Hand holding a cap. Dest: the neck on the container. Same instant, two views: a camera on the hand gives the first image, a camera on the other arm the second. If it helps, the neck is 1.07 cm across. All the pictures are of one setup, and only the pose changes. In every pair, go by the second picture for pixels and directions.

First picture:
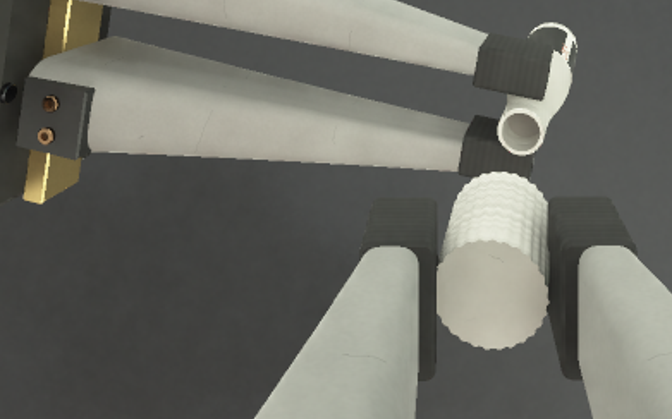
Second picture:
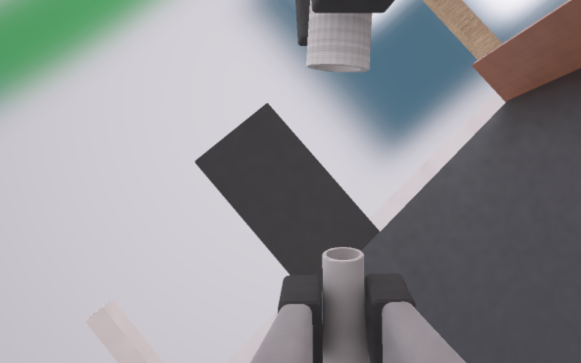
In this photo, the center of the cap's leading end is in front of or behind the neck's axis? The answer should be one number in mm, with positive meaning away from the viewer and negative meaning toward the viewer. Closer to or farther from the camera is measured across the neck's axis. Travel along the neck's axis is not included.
2

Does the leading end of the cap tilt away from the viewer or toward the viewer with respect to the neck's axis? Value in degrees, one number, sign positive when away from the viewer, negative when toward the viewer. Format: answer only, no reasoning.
-4.2

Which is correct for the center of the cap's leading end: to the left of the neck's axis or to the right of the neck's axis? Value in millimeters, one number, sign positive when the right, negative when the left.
-1
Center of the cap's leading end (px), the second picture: (337, 68)
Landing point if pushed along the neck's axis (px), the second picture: (340, 251)

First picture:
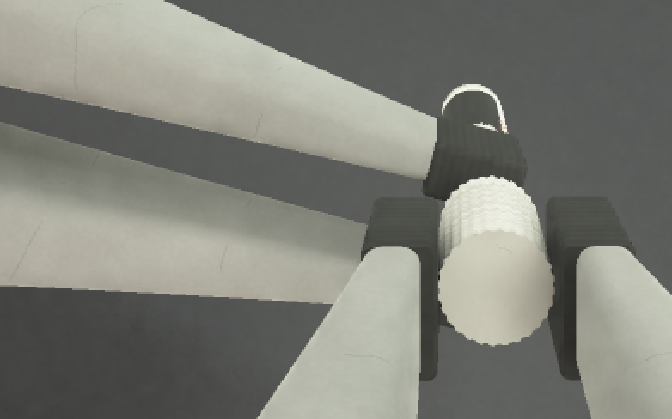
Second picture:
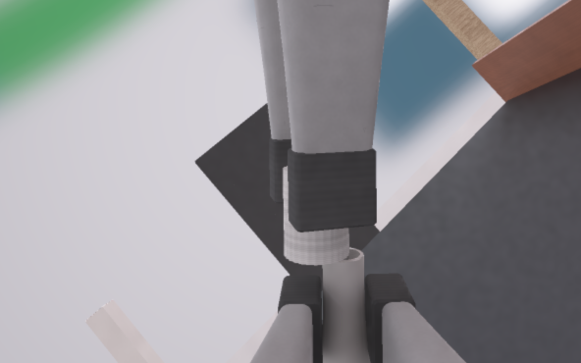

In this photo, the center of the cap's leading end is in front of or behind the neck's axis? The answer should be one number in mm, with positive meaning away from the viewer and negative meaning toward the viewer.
-2

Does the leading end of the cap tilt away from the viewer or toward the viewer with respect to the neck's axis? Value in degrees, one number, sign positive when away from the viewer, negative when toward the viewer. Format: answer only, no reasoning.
0.3

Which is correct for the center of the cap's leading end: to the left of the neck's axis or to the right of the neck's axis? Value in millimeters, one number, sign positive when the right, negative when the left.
-7
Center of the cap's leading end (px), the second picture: (316, 253)
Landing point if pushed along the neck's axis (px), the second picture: (316, 256)

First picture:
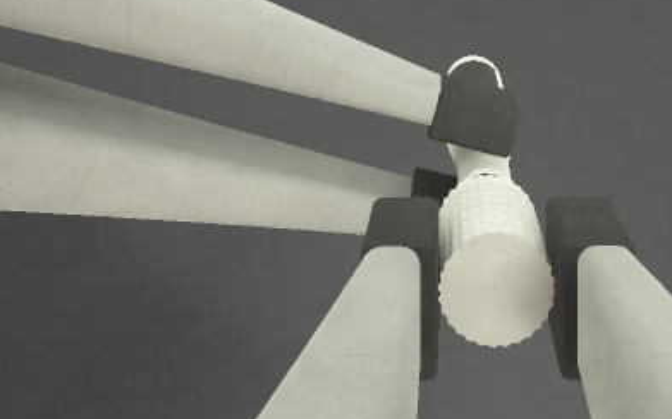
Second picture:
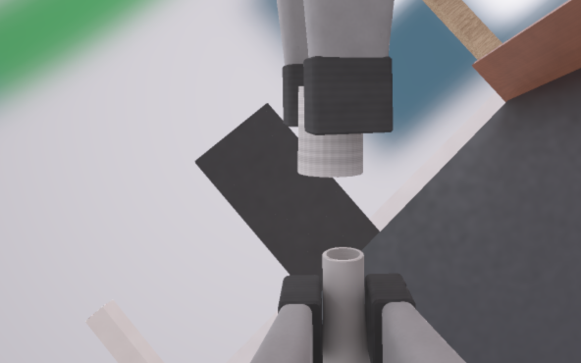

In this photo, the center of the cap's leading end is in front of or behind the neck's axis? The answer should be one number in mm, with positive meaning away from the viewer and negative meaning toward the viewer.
-2

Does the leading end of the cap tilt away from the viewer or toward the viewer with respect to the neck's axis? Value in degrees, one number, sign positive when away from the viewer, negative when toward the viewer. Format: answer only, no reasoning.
-1.6

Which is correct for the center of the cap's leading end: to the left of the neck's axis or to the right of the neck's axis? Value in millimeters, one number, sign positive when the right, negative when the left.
-3
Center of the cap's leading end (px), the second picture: (330, 172)
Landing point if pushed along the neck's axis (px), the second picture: (331, 256)

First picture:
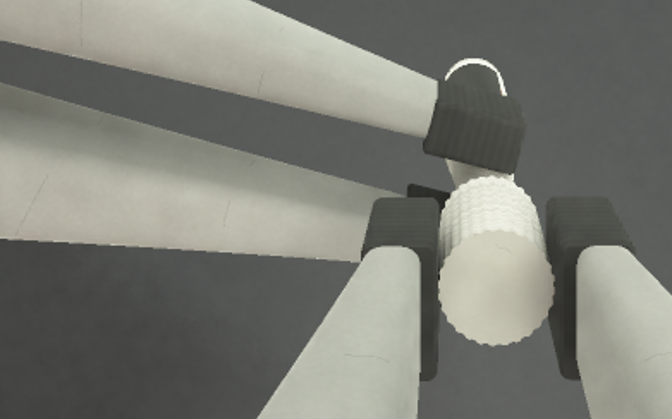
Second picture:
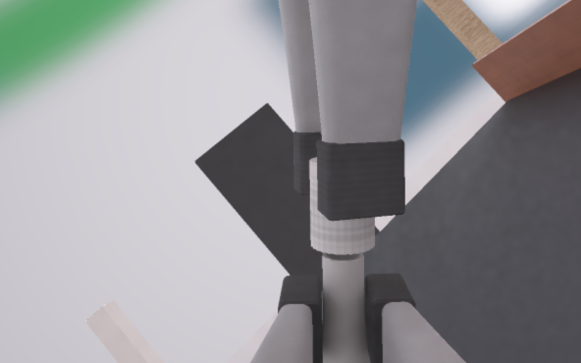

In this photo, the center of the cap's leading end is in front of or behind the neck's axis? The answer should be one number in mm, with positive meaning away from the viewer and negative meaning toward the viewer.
0

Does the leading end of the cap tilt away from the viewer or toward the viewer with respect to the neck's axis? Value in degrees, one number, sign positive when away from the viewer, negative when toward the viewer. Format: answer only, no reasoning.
0.0

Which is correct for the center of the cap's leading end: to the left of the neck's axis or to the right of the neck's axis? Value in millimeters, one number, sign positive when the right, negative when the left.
0
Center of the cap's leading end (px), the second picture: (342, 243)
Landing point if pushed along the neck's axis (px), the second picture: (343, 253)

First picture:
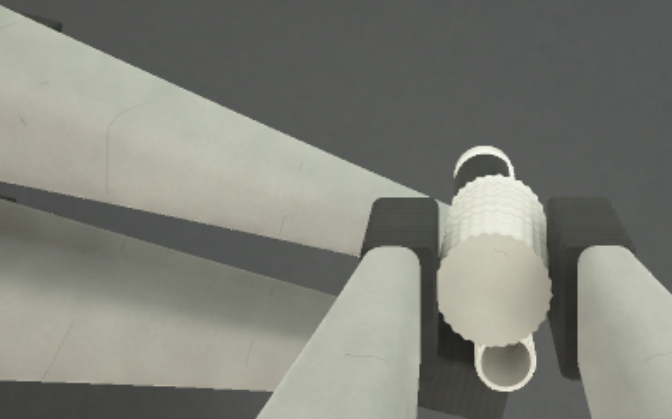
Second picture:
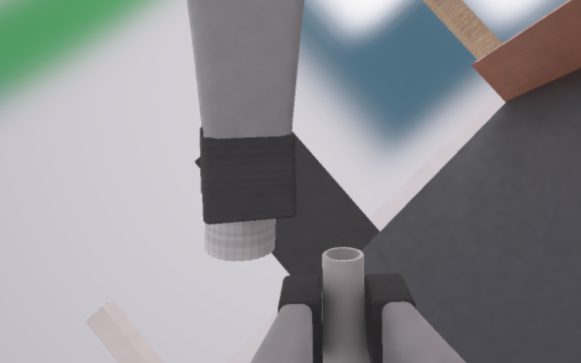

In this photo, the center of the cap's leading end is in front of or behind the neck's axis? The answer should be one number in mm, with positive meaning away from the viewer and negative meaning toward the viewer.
-7

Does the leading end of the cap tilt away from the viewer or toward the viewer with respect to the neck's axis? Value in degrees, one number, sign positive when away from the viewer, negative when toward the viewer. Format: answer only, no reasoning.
3.9

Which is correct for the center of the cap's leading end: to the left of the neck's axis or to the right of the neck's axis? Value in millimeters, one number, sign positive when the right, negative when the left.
-26
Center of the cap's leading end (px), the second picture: (240, 246)
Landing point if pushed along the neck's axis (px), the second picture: (240, 268)
